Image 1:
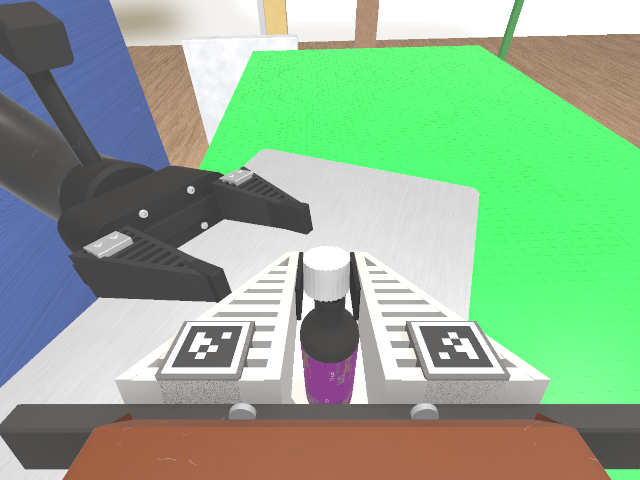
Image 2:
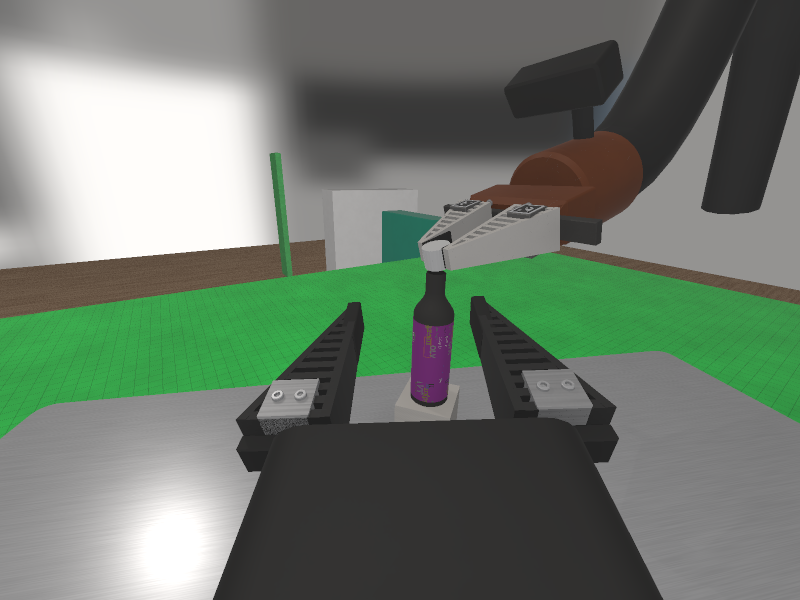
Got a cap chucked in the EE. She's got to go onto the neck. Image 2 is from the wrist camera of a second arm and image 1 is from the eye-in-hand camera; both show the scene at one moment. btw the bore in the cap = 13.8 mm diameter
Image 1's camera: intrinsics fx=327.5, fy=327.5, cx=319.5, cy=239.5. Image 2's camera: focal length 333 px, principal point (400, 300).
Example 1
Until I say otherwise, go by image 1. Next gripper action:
Tilt the cap's top 15° to the near side, pivoting on its bottom. Move the cap 1 mm right and 1 mm to the far side. Then slide it straight on.

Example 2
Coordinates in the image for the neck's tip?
(329, 293)

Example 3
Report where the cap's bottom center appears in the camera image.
(326, 287)

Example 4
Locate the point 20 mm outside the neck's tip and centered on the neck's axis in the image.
(330, 259)

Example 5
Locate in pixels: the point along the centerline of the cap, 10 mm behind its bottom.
(326, 265)

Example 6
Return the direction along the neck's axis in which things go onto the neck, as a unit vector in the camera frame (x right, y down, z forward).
[0.02, 0.73, 0.68]

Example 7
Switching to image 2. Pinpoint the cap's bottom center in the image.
(439, 265)

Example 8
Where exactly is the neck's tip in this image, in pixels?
(436, 272)

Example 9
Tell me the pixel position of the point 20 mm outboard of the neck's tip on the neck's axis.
(438, 241)

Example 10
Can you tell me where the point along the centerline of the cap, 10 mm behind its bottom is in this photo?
(436, 250)

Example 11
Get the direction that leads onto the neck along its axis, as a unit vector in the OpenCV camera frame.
[-0.02, 0.94, 0.35]

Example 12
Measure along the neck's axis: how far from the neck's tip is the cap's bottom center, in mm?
5 mm

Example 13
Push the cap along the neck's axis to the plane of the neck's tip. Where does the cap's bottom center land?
(438, 272)

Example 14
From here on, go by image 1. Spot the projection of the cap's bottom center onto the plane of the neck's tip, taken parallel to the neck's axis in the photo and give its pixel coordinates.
(326, 295)

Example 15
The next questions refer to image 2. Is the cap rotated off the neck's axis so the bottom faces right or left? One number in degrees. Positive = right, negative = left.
12
